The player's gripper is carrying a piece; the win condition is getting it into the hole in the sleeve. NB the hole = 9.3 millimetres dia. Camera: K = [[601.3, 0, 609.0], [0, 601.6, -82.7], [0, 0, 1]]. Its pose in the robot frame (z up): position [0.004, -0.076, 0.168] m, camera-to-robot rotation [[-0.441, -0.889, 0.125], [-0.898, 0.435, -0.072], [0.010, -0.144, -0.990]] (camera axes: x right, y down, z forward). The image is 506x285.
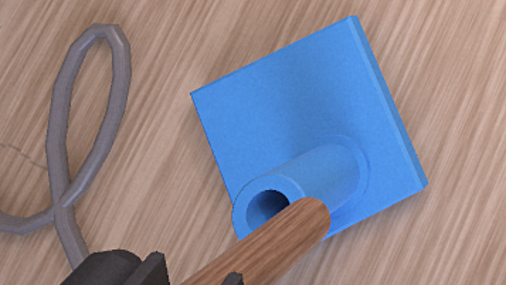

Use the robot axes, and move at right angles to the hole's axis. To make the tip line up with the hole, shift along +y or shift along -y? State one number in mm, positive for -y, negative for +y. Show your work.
Move right ≈ -12.3 mm, along [-0.44, -0.90, 0.00]
Move toward the bottom of the picture ≈ 1.6 mm, along [-0.90, 0.44, 0.00]
y: -12.3 × -0.9 + 1.6 × 0.44 = 11.8 mm
Final answer: -11.8
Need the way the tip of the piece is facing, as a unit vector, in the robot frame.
[0.04, -0.02, -1.00]
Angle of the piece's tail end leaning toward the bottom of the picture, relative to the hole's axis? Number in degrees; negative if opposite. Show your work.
Tip at (309, 219)
10 mm back along its center line: (281, 242)
If it were straight, that would be at (281, 240)
The difference has a component of 2.7 px toward the bottom of the picture
At about 6.09 px/mm, that's 2.7 / 6.09 = 0.4 mm
Its tail end leans asin(0.4 / 10) = 2° that way, so its tip points toward the top of the picture
Final answer: 2
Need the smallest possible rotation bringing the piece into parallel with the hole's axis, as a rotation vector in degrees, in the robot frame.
[1, 2, 0]
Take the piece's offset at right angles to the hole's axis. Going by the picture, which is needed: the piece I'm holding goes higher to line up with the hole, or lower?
lower
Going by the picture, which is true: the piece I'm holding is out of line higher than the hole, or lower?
higher
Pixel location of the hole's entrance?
(268, 213)
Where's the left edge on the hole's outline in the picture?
(245, 213)
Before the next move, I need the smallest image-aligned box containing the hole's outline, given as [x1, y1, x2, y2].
[245, 189, 291, 237]
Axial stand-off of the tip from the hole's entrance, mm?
8.6 mm
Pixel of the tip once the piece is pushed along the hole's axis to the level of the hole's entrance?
(329, 205)
